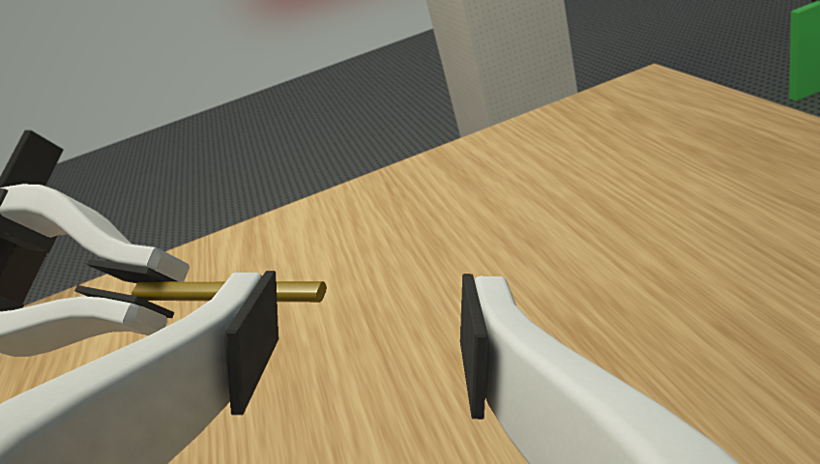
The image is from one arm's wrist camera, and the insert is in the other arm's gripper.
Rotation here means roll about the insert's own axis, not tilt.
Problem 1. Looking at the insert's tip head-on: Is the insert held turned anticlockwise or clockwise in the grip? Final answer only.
clockwise
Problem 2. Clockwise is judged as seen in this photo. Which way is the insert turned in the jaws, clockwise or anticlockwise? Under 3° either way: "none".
clockwise
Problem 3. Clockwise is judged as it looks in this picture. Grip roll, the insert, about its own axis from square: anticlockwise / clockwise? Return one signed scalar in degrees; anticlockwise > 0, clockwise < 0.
-18
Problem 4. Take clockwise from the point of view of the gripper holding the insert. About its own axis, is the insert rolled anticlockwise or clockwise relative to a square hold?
anticlockwise
